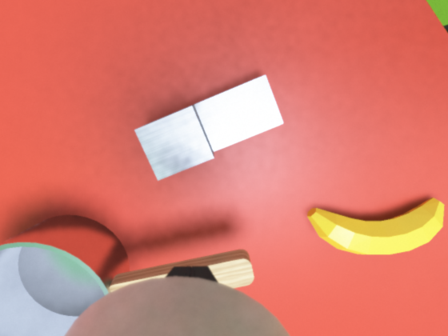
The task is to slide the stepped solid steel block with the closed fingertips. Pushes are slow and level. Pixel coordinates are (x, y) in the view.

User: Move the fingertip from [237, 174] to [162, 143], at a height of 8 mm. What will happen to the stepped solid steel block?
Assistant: It slides, and turns clockwise by about 30° (seen from above).
